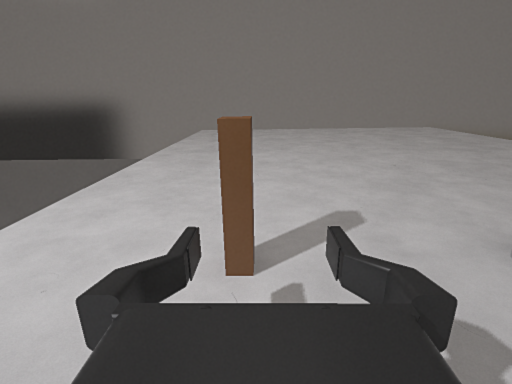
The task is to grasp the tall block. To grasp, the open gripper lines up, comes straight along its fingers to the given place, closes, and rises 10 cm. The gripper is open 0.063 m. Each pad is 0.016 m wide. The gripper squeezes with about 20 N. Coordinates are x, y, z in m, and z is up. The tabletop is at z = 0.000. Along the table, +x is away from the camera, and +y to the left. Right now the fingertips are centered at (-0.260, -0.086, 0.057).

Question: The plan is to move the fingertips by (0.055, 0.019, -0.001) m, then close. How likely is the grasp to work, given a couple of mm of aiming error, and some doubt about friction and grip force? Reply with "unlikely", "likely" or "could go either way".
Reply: could go either way

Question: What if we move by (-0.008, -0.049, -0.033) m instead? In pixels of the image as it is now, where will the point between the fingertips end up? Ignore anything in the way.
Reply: (360, 306)

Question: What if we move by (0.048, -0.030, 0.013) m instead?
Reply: (308, 188)

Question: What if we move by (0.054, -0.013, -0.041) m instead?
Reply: (279, 256)

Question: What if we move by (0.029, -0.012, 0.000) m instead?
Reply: (282, 218)

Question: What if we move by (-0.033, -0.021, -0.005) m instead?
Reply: (318, 291)

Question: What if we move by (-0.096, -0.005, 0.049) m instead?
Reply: (314, 252)

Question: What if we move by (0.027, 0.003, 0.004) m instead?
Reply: (257, 213)
